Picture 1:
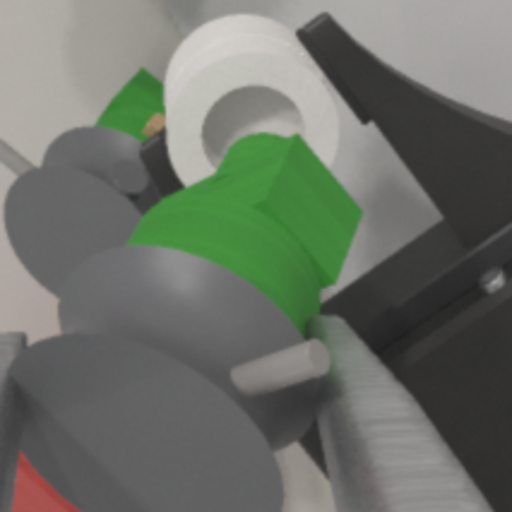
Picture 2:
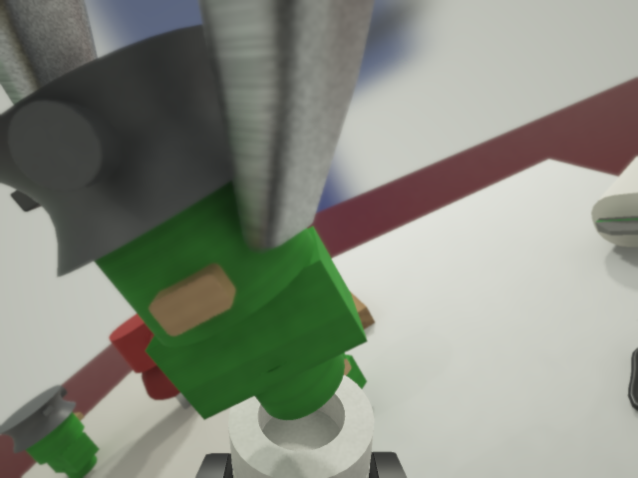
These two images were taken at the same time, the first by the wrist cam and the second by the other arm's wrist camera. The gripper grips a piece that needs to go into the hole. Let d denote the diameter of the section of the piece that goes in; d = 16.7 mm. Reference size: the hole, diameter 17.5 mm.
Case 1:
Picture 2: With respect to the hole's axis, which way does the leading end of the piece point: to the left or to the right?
right
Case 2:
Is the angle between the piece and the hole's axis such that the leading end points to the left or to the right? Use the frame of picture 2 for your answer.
right
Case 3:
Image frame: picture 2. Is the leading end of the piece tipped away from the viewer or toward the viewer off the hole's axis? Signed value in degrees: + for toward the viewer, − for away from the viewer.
1
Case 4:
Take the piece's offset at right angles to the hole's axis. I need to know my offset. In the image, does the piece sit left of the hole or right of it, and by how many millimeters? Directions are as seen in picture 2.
Right of it, 0.7 mm
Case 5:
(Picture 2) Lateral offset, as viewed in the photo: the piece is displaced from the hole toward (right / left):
Right
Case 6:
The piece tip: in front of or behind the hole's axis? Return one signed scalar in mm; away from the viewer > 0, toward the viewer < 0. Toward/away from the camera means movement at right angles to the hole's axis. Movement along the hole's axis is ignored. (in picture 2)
-3.3
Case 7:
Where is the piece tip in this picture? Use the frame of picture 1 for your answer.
(275, 173)
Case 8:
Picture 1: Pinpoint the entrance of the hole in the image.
(253, 134)
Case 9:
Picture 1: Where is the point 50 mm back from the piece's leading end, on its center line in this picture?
(149, 425)
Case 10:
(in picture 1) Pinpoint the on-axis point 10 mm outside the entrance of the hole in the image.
(259, 158)
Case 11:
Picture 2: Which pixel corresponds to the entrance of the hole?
(301, 412)
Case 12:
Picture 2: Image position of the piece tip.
(305, 382)
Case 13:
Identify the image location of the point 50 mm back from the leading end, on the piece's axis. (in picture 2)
(130, 128)
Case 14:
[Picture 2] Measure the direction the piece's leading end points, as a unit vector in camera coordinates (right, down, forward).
[0.48, 0.82, 0.33]
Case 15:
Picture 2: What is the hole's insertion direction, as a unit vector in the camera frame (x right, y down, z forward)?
[-0.01, 0.92, 0.39]
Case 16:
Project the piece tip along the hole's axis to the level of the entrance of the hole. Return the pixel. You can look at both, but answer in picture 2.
(304, 425)
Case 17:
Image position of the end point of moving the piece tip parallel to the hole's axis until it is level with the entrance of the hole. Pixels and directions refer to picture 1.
(267, 147)
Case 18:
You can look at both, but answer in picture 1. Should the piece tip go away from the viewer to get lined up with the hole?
no
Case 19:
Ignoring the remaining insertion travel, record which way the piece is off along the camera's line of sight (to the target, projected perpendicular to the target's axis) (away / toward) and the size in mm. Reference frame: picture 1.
Away, 2.8 mm
